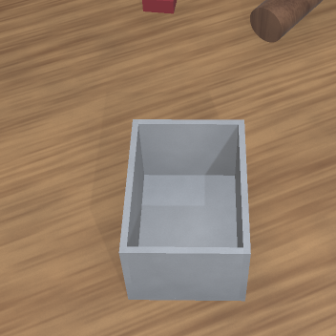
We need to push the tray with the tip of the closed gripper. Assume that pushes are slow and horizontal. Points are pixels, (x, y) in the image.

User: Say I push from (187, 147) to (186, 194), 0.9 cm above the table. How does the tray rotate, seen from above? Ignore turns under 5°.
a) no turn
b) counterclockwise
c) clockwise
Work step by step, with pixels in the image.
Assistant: In the image, it goes mostly down.
The center of mass is at (187, 212). Projected to the push's height, it's at (188, 224).
The push's line passes through the center of mass.
Pushing down, through the center of mass, slides it with almost no turn.
Answer: a
